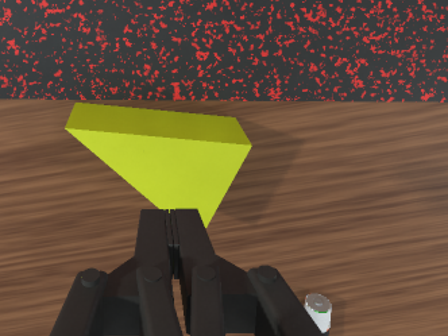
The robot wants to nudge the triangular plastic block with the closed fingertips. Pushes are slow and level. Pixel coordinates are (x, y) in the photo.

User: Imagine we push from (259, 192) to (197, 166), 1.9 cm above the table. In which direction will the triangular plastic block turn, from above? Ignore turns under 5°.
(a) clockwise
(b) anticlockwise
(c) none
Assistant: c
